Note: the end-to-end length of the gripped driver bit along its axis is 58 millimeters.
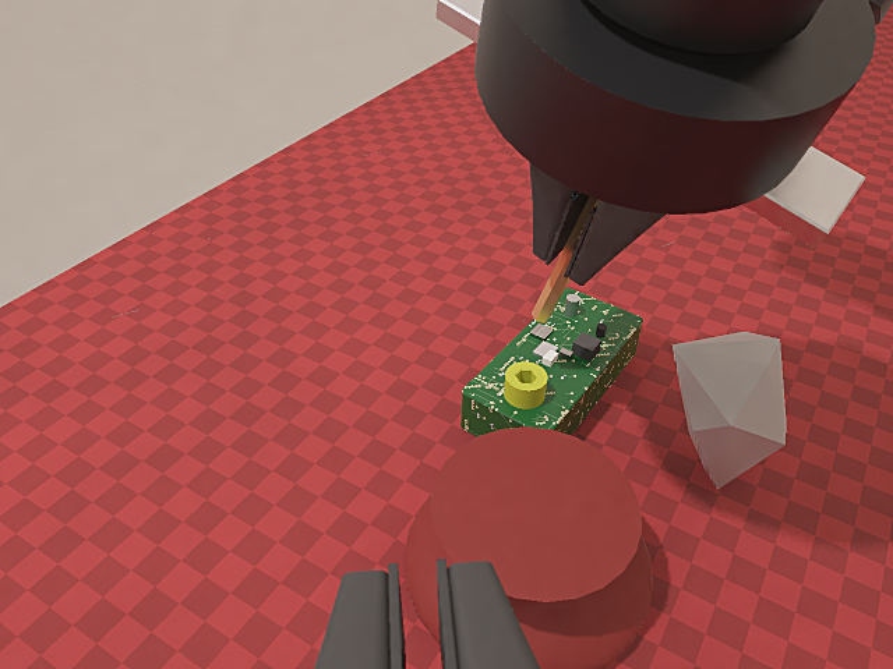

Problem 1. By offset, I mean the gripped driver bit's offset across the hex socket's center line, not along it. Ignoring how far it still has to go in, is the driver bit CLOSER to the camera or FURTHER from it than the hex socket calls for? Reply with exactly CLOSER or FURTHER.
FURTHER
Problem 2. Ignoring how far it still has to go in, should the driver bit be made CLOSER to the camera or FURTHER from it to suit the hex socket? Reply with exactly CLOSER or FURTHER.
CLOSER
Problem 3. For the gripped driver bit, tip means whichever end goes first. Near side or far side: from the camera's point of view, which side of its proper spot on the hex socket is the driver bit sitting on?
Far side
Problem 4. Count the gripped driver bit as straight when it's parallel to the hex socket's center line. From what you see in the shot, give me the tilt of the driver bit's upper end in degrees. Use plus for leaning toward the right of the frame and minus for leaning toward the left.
14°
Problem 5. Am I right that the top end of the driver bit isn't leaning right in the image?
No
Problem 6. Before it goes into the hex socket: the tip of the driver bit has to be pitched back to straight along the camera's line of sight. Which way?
Toward the lens
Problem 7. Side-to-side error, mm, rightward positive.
2.1 mm
